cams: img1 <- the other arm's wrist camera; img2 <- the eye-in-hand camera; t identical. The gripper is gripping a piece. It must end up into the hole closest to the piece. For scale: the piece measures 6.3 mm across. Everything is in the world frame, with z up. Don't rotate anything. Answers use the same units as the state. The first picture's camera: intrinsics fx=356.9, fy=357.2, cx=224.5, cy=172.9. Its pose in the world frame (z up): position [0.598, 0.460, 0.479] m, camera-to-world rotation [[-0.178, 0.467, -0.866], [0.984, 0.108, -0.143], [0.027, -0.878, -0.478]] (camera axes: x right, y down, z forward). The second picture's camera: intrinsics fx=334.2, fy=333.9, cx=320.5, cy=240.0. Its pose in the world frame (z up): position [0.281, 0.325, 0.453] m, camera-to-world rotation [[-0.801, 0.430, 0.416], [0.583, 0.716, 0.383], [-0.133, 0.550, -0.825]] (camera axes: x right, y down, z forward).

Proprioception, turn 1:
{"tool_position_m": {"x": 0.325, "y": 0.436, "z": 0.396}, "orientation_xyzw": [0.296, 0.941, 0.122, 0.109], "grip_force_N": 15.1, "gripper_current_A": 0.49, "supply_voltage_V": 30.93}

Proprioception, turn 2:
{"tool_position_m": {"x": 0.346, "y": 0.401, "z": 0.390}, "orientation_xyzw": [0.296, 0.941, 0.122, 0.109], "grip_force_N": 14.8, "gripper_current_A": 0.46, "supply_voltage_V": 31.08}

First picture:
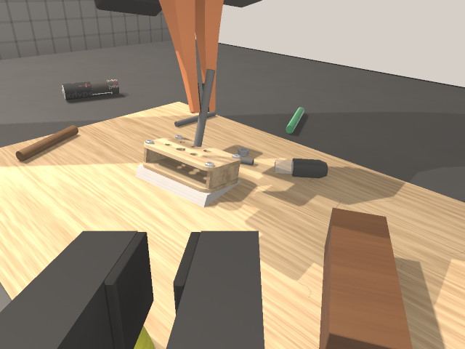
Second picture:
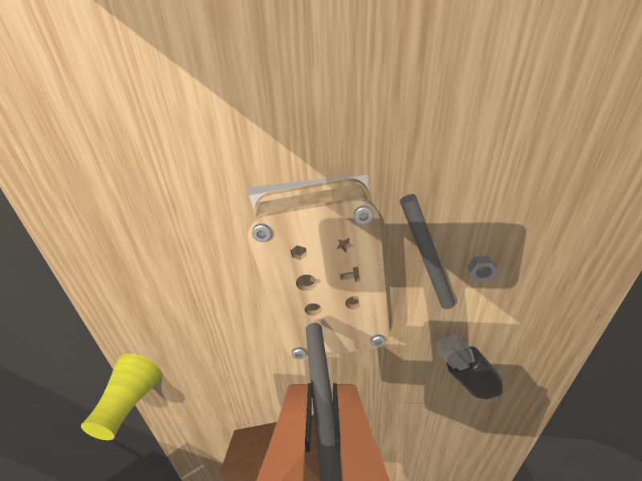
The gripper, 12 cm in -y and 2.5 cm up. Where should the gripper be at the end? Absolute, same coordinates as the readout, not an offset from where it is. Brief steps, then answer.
Now at {"x": 0.346, "y": 0.401, "z": 0.390}
Move by {"x": 0.000, "y": -0.120, "z": 0.025}
x: 0.346 + 0.000 = 0.346
y: 0.401 - 0.120 = 0.281
z: 0.390 + 0.025 = 0.415
Answer: {"x": 0.346, "y": 0.281, "z": 0.415}
